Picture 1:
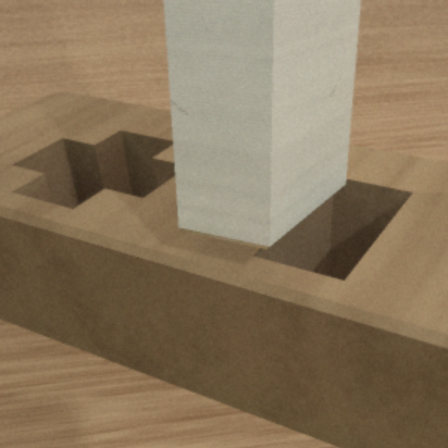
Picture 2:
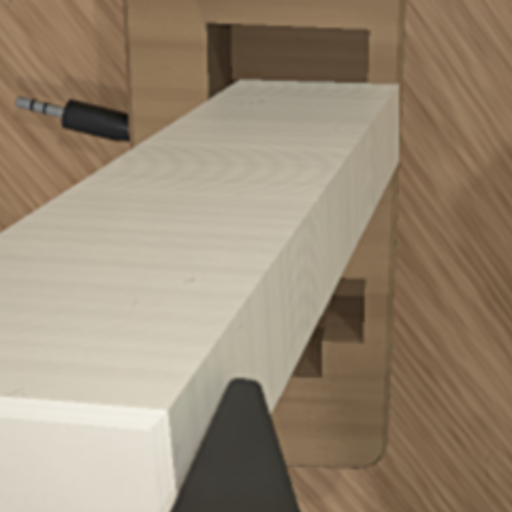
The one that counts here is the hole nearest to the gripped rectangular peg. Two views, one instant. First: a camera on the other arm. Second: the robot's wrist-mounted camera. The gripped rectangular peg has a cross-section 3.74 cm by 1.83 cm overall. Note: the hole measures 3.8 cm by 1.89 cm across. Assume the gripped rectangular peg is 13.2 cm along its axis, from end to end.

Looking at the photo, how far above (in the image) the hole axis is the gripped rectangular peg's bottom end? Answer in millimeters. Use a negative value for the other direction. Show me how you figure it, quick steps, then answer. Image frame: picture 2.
Leading end at (320, 119), hole at (287, 66)
Gap along the axis ≈ 4.1 mm
Pushed straight in, it lands at (322, 115)
Its miss has a component of 49.1 px down in the image
Scale that way ≈ 4.15 px/mm
Offset = 49.1 / 4.15 = 11.8 mm
So: -11.8
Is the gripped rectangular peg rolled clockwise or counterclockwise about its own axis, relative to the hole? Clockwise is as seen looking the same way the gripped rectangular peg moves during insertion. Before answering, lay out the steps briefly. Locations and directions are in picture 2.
Across its leading end, its midline runs from (249, 116) to (394, 121)
Matched to the hole, that would run from (248, 113) to (394, 124)
So it's rolled about 2° counterclockwise
So: Counterclockwise
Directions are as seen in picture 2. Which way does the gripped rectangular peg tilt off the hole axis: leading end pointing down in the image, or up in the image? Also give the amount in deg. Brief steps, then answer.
Leading end at (320, 119)
50 mm back along its center line: (255, 189)
If it were straight, that would be at (292, 183)
The difference has a component of 6.7 px down in the image
At about 5.32 px/mm, that's 6.7 / 5.32 = 1.3 mm
Its back end leans asin(1.3 / 50) = 1° that way, so its leading end points up in the image
So: Up, 1°
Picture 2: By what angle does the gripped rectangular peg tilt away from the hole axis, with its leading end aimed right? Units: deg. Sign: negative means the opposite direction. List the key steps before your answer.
Leading end at (320, 119)
50 mm back along its center line: (255, 189)
If it were straight, that would be at (292, 183)
The difference has a component of 38.0 px left
At about 5.57 px/mm, that's 38.0 / 5.57 = 6.8 mm
Its back end leans asin(6.8 / 50) = 8° that way, so its leading end points right
So: 8
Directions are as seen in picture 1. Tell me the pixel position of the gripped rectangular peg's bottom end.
(269, 209)
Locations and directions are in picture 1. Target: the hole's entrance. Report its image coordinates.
(338, 222)
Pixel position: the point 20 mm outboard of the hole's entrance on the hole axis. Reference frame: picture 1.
(343, 125)
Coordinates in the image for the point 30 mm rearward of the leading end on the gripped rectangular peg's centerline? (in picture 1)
(271, 42)
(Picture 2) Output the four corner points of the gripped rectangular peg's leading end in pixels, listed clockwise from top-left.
(247, 84), (394, 88), (394, 154), (250, 148)
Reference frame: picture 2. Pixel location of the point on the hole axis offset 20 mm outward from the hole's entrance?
(274, 82)
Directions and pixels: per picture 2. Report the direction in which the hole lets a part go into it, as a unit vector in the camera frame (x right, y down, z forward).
[0.01, -0.29, 0.96]
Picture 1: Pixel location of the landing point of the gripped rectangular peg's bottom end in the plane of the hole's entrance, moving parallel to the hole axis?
(269, 228)
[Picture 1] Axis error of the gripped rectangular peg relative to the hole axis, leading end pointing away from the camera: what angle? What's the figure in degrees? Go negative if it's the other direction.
-8
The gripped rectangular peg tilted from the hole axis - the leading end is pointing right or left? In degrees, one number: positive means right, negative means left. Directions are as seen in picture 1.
-2
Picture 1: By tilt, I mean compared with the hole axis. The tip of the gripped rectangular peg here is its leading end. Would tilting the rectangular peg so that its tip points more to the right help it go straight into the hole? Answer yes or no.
yes
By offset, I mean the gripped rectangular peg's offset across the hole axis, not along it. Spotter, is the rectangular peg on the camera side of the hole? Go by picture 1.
Yes
